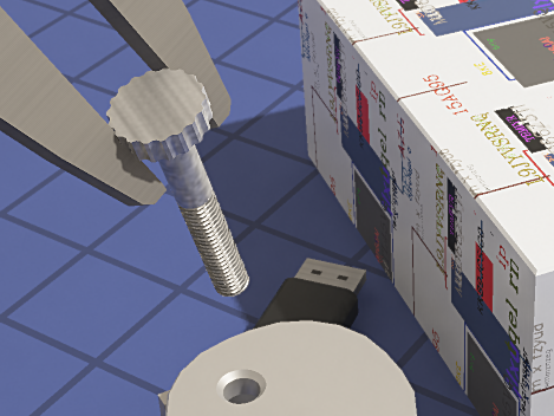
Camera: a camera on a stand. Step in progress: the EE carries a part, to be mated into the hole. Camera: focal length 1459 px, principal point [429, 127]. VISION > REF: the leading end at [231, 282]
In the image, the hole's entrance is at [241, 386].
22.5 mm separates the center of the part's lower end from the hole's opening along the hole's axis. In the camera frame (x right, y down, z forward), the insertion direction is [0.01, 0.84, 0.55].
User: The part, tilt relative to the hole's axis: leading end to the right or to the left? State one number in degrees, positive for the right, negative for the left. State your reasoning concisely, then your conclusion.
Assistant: Leading end at [231, 282]
30 mm back along its center line: [182, 167]
If it were straight, that would be at [215, 130]
The difference has a component of 36.2 px to the left
At about 6.71 px/mm, that's 36.2 / 6.71 = 5.4 mm
Its top leans asin(5.4 / 30) = 10° that way, so its leading end points to the right
=> 10

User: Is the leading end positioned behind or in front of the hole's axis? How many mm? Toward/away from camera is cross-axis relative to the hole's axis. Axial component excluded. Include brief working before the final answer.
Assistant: Leading end at [231, 282], hole at [241, 386]
Gap along the axis ≈ 22.5 mm
Pushed straight in, it lands at [242, 383]
Its miss has a component of 2.3 px away from the viewer
Scale that way ≈ 3.99 px/mm
Offset = 2.3 / 3.99 = 0.6 mm
=> Behind, 0.6 mm

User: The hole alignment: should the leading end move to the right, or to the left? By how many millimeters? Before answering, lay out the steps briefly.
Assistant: Leading end at [231, 282], hole at [241, 386]
Gap along the axis ≈ 22.5 mm
Pushed straight in, it lands at [242, 383]
Its miss has a component of 1.9 px to the right
Scale that way ≈ 5.86 px/mm
Offset = 1.9 / 5.86 = 0.3 mm
=> Left, 0.3 mm

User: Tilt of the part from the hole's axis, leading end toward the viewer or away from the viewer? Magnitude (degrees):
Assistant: Away, 14°

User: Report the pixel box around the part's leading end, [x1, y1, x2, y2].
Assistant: [214, 268, 249, 297]

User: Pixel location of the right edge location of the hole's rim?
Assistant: [260, 384]

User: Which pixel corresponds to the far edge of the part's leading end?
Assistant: [229, 269]

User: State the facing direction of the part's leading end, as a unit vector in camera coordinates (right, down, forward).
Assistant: [0.14, 0.65, 0.74]

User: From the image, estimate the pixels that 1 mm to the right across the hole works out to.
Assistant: 5.9

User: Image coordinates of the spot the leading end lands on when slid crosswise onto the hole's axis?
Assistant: [230, 285]
